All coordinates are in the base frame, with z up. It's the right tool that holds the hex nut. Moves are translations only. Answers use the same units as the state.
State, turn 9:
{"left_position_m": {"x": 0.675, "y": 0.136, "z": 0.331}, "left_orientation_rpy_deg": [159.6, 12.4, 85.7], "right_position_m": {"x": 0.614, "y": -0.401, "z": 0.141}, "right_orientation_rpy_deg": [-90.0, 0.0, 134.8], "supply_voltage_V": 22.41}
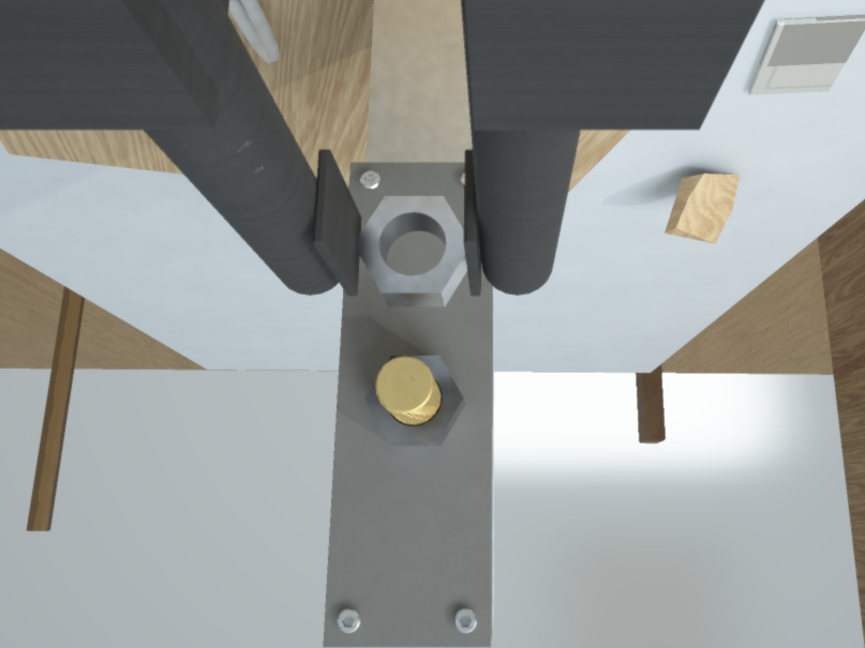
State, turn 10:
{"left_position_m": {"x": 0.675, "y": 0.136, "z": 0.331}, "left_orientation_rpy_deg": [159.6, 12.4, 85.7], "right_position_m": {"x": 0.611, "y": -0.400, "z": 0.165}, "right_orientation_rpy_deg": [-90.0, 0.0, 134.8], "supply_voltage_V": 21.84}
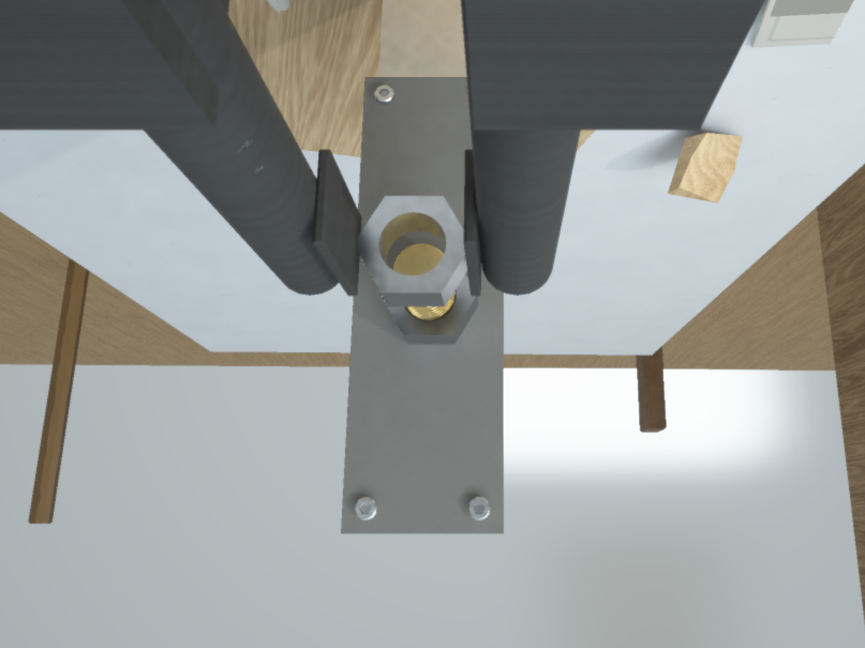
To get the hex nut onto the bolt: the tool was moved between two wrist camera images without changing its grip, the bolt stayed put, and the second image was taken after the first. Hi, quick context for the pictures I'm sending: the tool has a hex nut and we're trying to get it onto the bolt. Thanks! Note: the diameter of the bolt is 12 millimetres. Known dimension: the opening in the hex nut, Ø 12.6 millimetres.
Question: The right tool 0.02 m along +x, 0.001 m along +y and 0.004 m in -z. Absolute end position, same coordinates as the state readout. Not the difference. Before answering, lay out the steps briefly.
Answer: Now at {"x": 0.611, "y": -0.400, "z": 0.165}
Move by {"x": 0.020, "y": 0.001, "z": -0.004}
x: 0.611 + 0.020 = 0.631
y: -0.400 + 0.001 = -0.399
z: 0.165 - 0.004 = 0.161
Final answer: {"x": 0.631, "y": -0.399, "z": 0.161}
